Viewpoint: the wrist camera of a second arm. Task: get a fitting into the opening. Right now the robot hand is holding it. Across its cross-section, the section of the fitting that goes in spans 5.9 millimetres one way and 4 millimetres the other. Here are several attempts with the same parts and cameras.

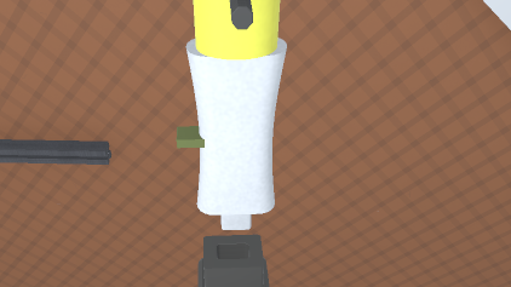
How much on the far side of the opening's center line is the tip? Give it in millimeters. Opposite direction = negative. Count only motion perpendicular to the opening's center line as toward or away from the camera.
2

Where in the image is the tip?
(235, 223)

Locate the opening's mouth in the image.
(232, 250)

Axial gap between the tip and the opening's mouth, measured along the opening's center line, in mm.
5 mm

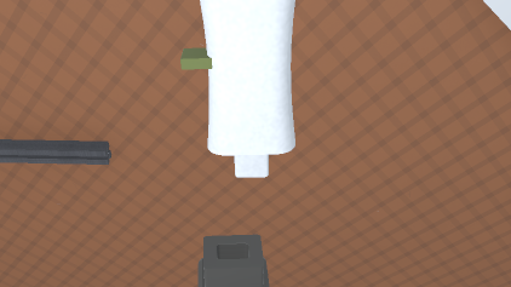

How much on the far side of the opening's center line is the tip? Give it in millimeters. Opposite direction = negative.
0

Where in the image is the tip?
(252, 171)

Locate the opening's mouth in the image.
(232, 250)

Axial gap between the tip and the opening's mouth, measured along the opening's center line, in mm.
19 mm

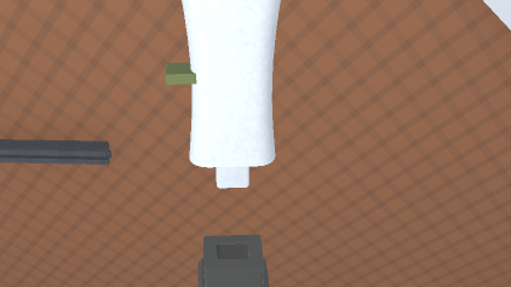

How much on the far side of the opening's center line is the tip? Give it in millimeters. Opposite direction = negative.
0

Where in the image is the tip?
(232, 181)

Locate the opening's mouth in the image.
(232, 250)

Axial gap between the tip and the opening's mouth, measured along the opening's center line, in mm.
16 mm

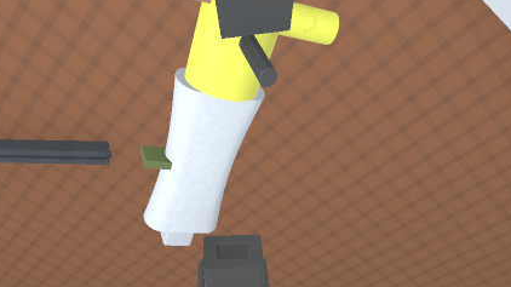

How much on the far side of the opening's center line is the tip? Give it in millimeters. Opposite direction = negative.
3

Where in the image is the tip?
(175, 239)

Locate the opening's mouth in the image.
(232, 250)

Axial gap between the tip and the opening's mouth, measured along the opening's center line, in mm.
1 mm

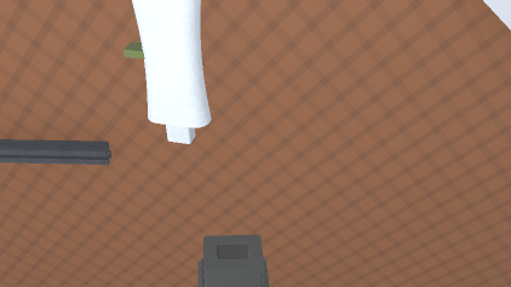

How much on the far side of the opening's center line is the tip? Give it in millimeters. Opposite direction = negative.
33

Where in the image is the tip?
(181, 138)

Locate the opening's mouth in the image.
(232, 250)

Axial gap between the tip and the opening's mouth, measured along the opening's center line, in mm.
8 mm

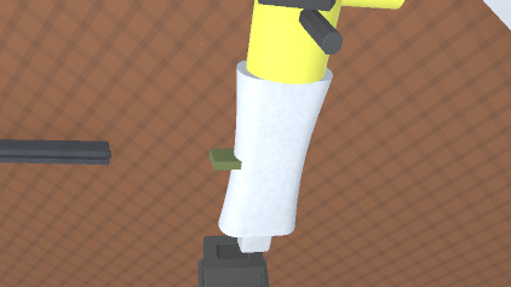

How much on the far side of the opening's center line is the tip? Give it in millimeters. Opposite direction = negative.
-2

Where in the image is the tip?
(252, 245)

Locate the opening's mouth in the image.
(232, 250)

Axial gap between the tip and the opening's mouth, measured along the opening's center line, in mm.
3 mm

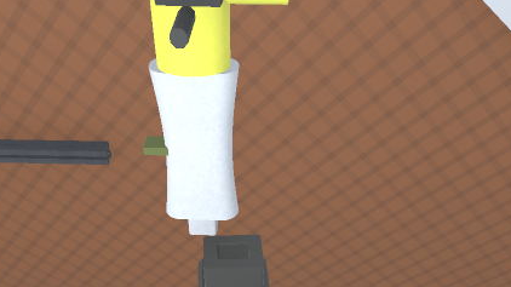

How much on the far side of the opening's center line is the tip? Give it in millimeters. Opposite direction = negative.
7

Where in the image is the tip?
(203, 229)

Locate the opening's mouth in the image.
(232, 250)

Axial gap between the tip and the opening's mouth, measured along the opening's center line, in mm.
0 mm

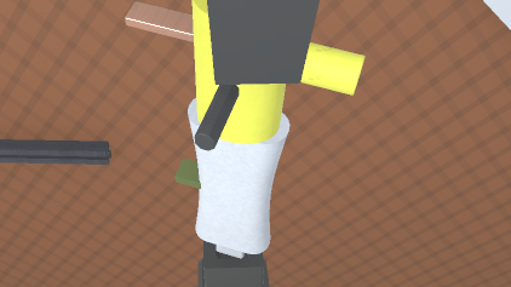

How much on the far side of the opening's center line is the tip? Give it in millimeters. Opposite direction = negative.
0

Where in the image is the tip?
(232, 247)

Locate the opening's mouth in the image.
(232, 250)

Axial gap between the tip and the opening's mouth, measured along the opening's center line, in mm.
1 mm
